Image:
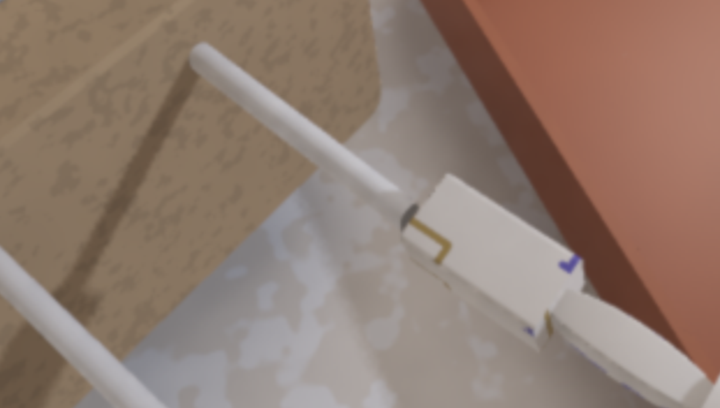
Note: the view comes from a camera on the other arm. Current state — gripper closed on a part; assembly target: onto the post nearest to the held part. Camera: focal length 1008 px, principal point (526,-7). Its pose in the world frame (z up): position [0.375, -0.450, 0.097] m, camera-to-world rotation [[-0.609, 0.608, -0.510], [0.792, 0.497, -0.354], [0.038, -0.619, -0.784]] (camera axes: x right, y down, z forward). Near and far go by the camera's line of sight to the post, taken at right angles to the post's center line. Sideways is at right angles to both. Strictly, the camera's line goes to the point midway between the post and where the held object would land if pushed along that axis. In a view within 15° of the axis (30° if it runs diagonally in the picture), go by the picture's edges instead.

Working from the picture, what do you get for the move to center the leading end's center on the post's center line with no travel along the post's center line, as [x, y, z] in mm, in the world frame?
[1.3, 0.0, -0.5]

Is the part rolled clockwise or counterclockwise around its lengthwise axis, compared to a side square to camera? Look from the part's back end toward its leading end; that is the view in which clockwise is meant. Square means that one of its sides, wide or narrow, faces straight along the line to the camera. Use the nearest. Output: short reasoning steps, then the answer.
Across its leading end, its midline runs from (405,251) to (453,187)
Square to the camera, that would run from (407,253) to (452,185)
So it's rolled about 10° clockwise
=> Clockwise

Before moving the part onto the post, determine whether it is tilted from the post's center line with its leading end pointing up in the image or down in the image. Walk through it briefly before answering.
Leading end at (430,219)
30 mm back along its center line: (628,352)
If it were straight, that would be at (620,364)
The difference has a component of 13.7 px up in the image
At about 8.63 px/mm, that's 13.7 / 8.63 = 1.6 mm
Its back end leans asin(1.6 / 30) = 3° that way, so its leading end points down in the image
=> Down

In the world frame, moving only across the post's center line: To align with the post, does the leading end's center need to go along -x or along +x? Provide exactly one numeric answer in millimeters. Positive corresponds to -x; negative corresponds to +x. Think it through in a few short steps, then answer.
Move down in the image ≈ 1.4 mm, along [0.95, 0.00, -0.32]
Move farther from the camera ≈ 0.1 mm, along [-0.32, 0.00, -0.95]
x: 1.4 × 0.95 + 0.1 × -0.32 = 1.3 mm
=> -1.3

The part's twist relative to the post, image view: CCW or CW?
CCW

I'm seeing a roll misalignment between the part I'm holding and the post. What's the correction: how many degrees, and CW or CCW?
10° CW

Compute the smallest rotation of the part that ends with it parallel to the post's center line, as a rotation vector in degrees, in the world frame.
[-1, 0, -3]

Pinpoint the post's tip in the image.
(409,217)

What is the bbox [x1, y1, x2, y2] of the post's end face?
[400, 202, 418, 231]

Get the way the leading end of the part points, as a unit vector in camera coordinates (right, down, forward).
[-0.82, -0.45, 0.35]

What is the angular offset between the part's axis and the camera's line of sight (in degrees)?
72°

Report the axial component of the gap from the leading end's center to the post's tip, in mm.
2.5 mm

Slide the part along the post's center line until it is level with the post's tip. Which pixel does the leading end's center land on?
(415,208)
